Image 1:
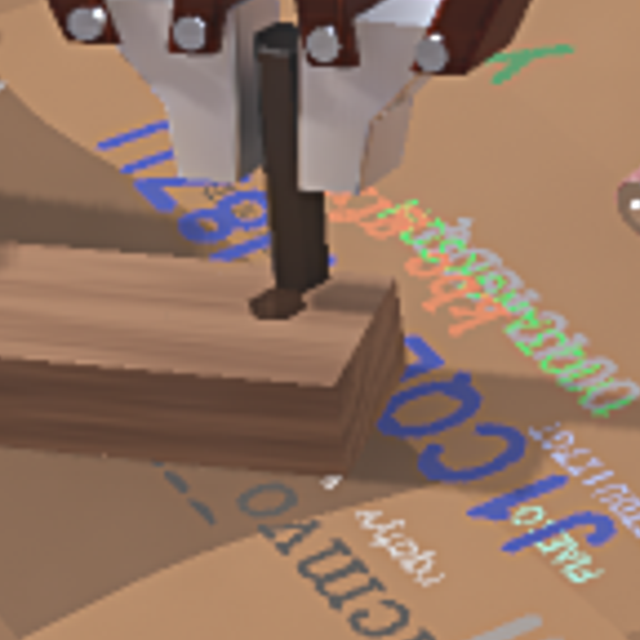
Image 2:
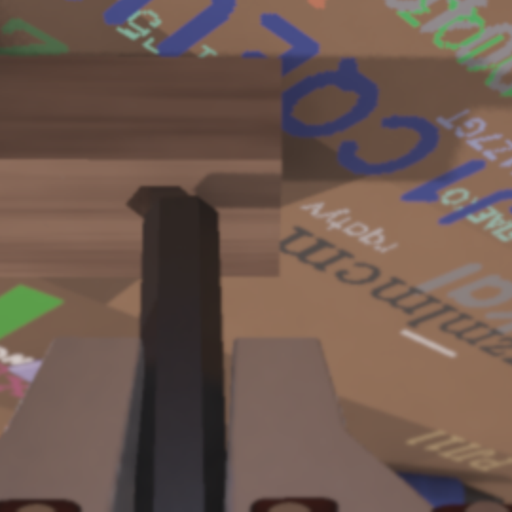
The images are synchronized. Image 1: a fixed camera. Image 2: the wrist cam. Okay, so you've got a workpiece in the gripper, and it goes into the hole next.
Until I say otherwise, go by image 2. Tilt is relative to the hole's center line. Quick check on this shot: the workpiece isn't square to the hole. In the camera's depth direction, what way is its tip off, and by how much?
Toward the camera, 2°
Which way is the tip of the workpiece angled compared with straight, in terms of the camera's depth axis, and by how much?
Toward the camera, 2°
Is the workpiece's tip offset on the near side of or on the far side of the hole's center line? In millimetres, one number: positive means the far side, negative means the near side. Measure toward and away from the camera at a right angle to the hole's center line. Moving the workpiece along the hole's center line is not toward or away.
-3.4
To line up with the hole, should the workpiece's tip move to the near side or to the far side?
Far side
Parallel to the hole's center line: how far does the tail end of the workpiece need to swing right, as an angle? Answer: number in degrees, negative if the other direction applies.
-5
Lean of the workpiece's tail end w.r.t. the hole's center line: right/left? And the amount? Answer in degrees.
5° right
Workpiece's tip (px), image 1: (300, 277)
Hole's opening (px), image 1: (278, 303)
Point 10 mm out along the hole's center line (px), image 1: (269, 244)
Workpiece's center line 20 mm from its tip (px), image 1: (292, 160)
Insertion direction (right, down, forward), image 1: [0.03, 0.82, 0.57]
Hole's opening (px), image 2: (163, 204)
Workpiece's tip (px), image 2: (181, 210)
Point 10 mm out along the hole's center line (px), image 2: (154, 281)
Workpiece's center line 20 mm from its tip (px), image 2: (181, 386)
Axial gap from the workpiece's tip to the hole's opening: 2.6 mm
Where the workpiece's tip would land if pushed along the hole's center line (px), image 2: (182, 190)
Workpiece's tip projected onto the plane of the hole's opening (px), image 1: (303, 293)
